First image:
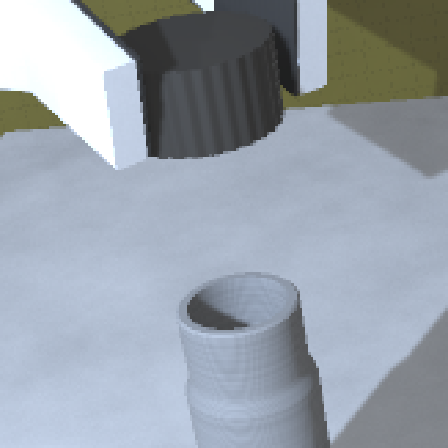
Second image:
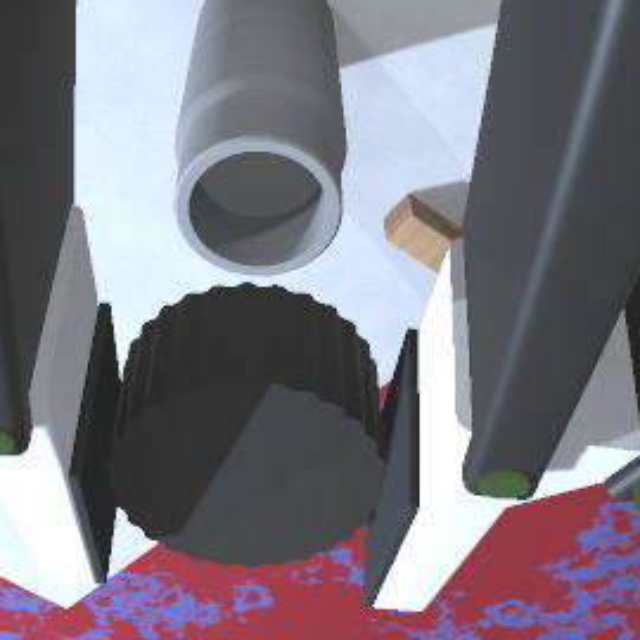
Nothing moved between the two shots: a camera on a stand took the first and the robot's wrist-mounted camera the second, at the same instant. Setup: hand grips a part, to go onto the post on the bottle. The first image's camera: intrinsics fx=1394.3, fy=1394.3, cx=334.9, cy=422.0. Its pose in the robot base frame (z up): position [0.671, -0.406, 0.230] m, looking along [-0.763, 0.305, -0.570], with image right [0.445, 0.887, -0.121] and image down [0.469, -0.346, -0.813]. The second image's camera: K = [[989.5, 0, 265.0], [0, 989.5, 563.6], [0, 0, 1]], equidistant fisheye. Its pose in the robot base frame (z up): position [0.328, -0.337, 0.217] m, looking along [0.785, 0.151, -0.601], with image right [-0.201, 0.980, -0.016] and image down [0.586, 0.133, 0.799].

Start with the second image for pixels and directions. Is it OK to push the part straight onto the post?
Yes. It's lined up and straight, so push it straight on.
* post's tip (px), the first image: (237, 302)
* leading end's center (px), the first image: (203, 124)
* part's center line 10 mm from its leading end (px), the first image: (194, 77)
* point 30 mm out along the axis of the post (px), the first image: (214, 177)
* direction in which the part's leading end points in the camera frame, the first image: [0.12, 0.81, 0.57]
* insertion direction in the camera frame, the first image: [0.12, 0.81, 0.57]
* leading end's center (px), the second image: (250, 384)
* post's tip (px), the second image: (258, 211)
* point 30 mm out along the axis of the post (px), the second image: (253, 326)
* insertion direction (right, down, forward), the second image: [0.02, -0.80, 0.60]
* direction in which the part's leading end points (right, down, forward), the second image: [0.01, -0.80, 0.60]
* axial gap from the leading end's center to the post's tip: 41.9 mm
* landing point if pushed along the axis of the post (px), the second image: (257, 210)
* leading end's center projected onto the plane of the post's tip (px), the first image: (236, 302)
